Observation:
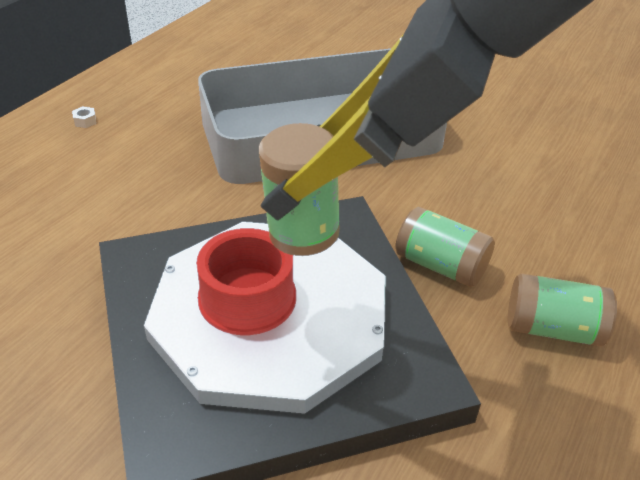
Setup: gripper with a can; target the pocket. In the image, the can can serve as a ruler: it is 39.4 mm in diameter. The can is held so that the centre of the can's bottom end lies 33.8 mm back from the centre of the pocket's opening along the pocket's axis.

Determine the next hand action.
Swing the can's upper end 4 degrees to the right, pivoting on its leading end. Move the can 34.9 mm to the left and 16.2 mm further from the camera. Then push it straight in.
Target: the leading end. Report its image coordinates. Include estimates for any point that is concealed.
(304, 234)
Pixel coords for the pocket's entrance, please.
(245, 259)
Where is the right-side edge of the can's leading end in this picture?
(335, 231)
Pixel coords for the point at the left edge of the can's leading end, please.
(273, 236)
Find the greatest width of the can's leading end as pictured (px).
63
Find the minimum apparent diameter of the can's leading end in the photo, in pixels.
42
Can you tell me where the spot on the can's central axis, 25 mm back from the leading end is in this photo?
(301, 200)
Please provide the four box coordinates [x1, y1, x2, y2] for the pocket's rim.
[208, 234, 281, 285]
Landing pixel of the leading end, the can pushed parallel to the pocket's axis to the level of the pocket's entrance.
(303, 276)
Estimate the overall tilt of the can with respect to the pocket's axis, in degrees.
4
